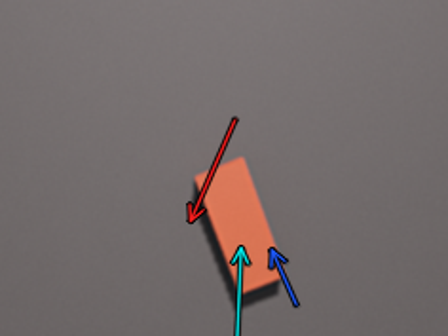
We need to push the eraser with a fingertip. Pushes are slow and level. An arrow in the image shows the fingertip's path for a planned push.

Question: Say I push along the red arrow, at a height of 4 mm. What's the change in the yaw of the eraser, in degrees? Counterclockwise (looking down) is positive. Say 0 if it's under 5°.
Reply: 38
